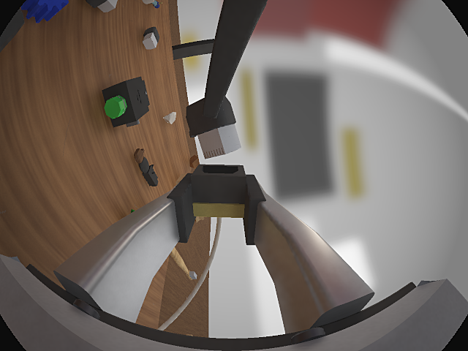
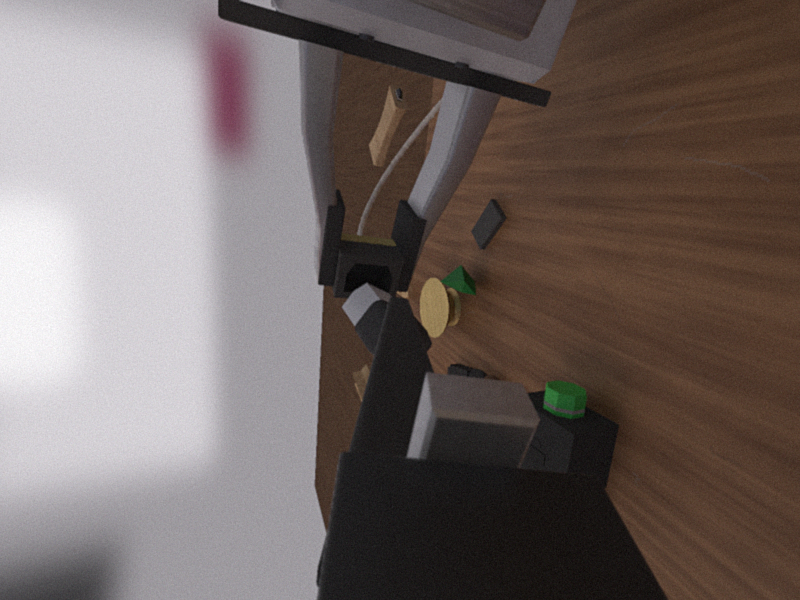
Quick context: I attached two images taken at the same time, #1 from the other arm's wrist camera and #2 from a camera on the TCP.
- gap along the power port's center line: 7.8 mm
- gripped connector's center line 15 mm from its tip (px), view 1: (213, 129)
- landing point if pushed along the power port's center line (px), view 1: (221, 166)
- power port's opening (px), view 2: (369, 279)
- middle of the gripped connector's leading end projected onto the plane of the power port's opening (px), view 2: (365, 292)
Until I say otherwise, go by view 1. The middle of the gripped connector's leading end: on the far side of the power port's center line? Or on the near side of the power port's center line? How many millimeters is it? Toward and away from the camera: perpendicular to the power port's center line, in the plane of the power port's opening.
far side, 6.7 mm
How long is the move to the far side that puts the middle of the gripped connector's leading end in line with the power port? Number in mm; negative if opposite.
-6.7
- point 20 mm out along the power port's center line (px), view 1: (219, 134)
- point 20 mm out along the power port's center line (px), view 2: (377, 302)
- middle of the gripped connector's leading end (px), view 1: (221, 153)
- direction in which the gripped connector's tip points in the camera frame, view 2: [-0.49, -0.58, 0.65]
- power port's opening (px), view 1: (219, 169)
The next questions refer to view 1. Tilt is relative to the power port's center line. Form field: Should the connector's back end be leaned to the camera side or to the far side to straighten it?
The back end should be leaned 5° to the camera side.
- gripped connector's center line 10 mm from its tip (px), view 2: (378, 314)
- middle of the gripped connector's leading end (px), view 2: (368, 300)
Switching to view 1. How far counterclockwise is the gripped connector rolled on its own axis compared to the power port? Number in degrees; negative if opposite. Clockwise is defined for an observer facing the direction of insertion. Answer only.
-28
